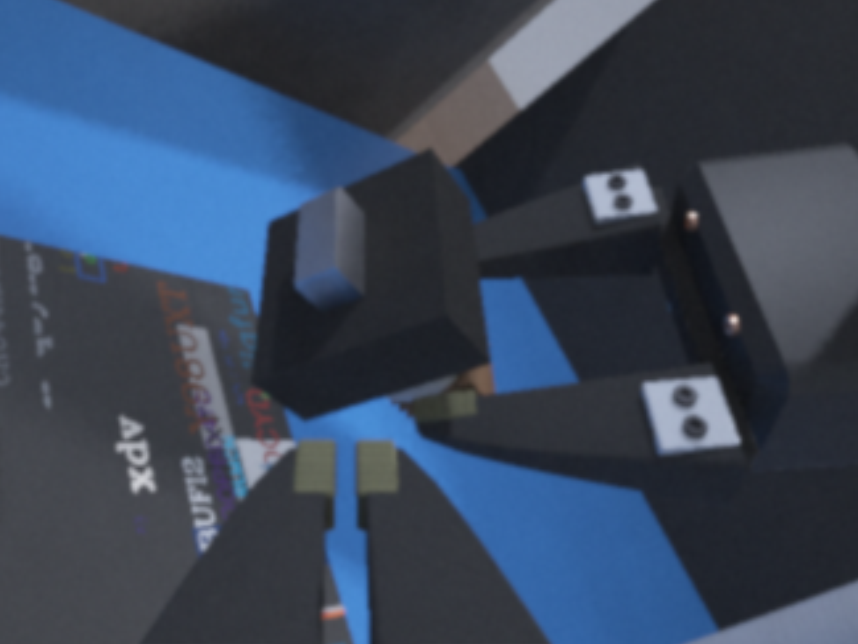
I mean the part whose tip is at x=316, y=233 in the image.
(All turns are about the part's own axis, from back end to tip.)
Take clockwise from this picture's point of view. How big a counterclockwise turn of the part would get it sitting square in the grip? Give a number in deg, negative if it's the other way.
0.0
